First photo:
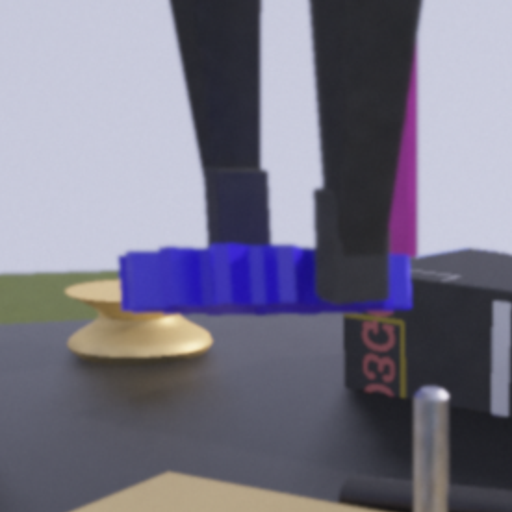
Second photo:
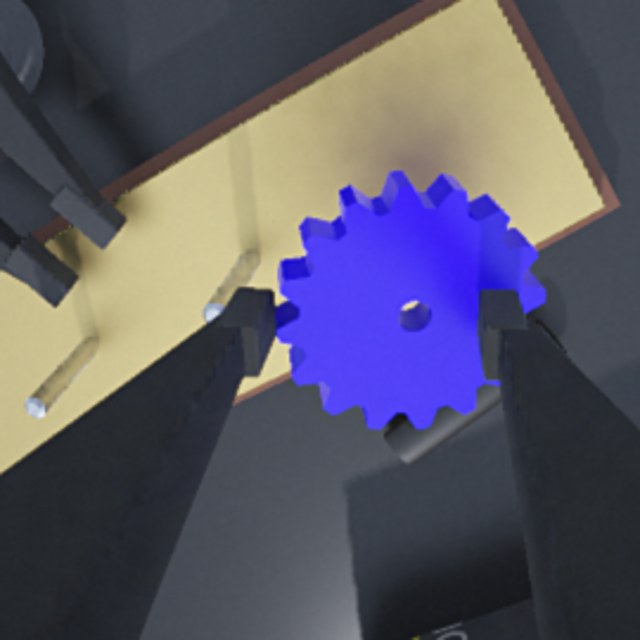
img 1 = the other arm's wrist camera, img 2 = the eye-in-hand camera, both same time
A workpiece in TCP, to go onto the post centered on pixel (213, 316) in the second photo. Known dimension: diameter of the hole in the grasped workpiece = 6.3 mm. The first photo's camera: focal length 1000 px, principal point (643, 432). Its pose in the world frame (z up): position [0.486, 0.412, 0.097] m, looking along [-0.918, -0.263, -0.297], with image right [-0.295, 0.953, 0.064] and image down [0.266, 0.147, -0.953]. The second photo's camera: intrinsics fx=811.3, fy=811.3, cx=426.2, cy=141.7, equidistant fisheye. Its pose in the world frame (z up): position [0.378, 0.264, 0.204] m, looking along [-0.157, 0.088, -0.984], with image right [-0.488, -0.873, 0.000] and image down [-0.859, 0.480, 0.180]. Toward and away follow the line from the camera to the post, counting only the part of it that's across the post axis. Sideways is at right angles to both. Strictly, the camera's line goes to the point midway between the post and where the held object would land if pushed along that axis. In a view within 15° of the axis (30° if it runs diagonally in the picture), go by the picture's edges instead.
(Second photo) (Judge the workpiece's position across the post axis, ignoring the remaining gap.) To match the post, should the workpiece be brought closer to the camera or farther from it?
Farther
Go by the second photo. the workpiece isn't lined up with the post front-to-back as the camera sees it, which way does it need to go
back, away from the camera
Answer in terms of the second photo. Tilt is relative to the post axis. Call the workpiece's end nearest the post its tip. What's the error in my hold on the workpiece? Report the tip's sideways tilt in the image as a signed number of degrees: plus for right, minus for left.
-14°
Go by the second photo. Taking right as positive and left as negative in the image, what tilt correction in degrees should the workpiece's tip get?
14°
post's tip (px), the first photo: (431, 389)
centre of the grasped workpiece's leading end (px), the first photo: (273, 309)
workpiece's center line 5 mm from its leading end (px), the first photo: (272, 282)
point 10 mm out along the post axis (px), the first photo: (431, 330)
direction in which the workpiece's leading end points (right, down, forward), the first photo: [0.03, 1.00, 0.08]
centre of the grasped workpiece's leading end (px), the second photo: (404, 294)
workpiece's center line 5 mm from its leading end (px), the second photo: (410, 306)
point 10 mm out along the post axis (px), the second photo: (201, 336)
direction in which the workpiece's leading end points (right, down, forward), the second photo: [-0.22, -0.26, 0.94]
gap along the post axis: 7.0 mm
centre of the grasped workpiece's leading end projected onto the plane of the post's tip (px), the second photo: (405, 282)
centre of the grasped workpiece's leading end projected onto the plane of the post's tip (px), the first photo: (275, 347)
